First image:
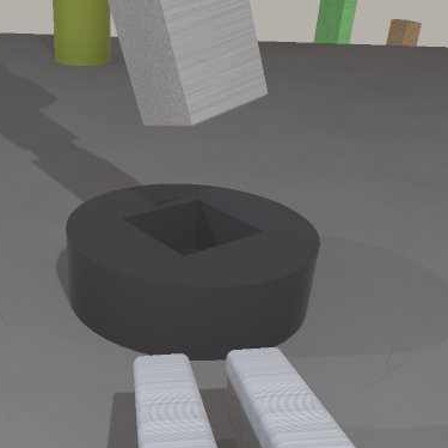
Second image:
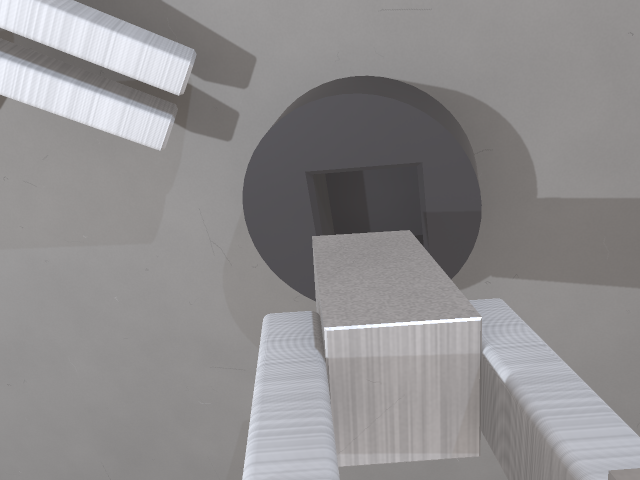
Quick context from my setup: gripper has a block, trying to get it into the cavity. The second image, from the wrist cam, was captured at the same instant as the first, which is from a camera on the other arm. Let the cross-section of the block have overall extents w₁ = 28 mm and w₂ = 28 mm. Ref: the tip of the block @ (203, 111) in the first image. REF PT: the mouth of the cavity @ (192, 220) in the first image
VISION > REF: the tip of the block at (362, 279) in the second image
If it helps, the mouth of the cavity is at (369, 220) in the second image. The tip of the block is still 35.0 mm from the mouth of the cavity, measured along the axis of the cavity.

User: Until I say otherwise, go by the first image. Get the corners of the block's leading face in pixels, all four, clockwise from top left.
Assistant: (145, 126), (212, 99), (266, 95), (192, 126)
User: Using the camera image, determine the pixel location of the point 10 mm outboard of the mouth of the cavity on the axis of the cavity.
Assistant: (194, 191)
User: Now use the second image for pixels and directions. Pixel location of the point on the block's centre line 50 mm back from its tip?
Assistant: (388, 350)
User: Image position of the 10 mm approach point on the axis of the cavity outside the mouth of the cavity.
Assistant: (366, 233)
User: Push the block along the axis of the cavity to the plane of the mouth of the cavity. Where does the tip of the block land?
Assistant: (374, 226)
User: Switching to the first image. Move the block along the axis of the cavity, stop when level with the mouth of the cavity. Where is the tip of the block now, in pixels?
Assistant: (194, 217)
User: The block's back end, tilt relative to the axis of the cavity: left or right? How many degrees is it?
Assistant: Left, 19 degrees
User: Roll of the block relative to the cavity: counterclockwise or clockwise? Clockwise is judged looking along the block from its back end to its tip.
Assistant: Clockwise
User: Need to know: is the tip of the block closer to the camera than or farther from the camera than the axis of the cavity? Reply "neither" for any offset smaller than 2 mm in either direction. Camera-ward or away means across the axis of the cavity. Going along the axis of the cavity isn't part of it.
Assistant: Farther
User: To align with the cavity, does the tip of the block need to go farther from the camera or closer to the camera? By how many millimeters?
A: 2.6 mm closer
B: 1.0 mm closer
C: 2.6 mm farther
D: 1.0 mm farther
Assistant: A
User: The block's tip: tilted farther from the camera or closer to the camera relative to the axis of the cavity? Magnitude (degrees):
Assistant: Closer, 3 degrees
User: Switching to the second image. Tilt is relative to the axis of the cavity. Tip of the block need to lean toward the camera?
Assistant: Yes
